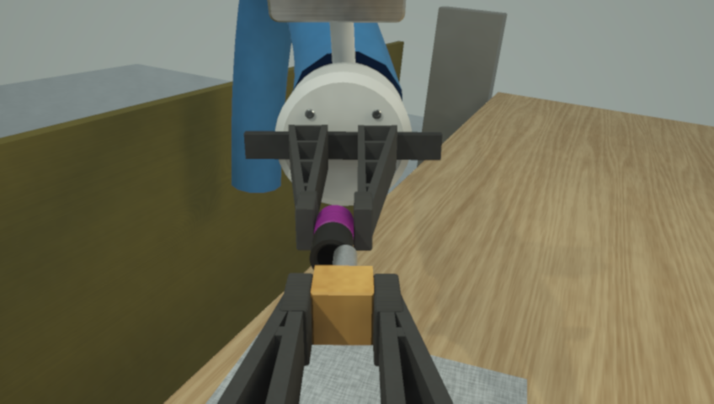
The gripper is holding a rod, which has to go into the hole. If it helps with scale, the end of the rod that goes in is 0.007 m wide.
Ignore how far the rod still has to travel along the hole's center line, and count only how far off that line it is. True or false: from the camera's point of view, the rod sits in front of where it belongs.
True
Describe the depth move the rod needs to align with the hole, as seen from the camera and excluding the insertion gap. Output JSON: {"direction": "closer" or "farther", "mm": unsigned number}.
{"direction": "farther", "mm": 2}
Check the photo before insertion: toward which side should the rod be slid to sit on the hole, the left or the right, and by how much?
The left, 4 mm
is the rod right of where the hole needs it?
yes
